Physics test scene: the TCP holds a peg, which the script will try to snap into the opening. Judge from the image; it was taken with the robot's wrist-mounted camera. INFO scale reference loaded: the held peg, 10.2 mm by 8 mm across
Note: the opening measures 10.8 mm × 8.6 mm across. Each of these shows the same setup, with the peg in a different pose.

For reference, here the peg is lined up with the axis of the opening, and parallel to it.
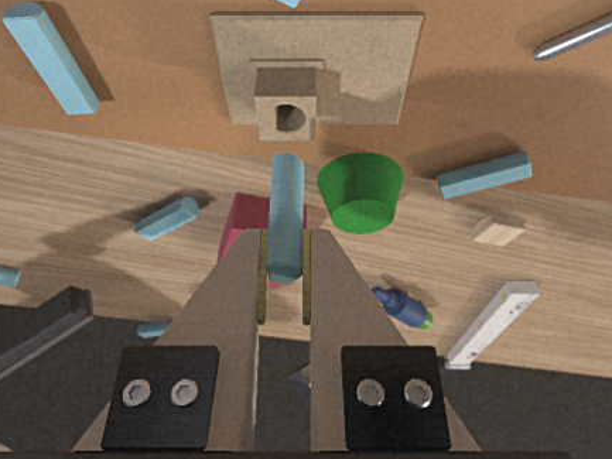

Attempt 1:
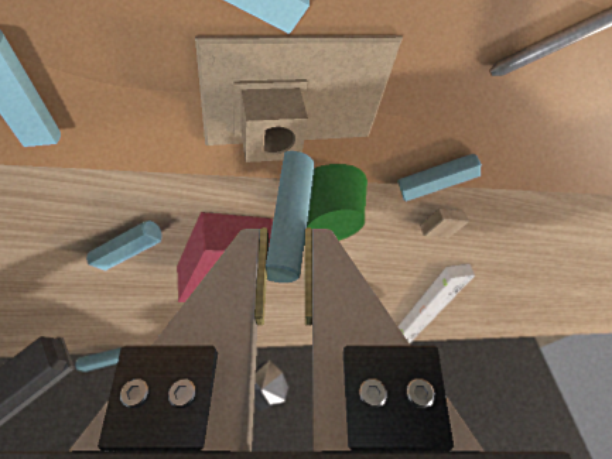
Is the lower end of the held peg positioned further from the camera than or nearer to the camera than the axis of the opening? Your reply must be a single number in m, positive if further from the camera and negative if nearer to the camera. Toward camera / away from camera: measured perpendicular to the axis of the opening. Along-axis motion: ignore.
-0.004

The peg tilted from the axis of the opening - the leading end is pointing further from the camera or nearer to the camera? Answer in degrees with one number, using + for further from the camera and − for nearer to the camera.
-0.9
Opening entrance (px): (275, 141)
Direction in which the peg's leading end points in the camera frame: [0.10, -0.87, 0.49]
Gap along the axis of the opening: 0.012 m
